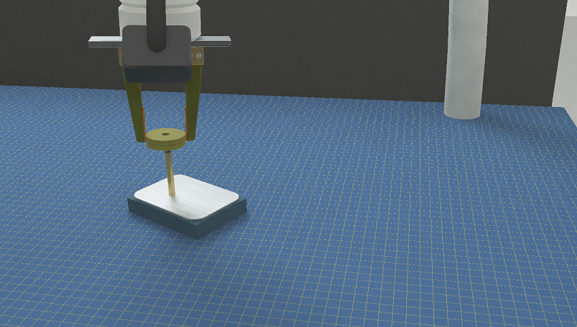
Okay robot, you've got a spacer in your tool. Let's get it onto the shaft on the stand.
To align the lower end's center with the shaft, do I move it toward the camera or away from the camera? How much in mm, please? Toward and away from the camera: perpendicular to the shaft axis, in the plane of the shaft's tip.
Can't tell exactly from this view: somewhere between 3.0 mm toward and 9.0 mm away. I'd look again from closer, or from another side.
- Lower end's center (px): x=166, y=144
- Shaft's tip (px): x=167, y=151
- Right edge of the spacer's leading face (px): x=185, y=143
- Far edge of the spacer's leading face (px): x=165, y=137
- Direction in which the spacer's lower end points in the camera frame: [-0.02, 0.93, 0.36]
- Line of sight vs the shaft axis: 68°
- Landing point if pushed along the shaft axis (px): x=166, y=151
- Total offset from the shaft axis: 1.5 mm
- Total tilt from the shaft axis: 3°
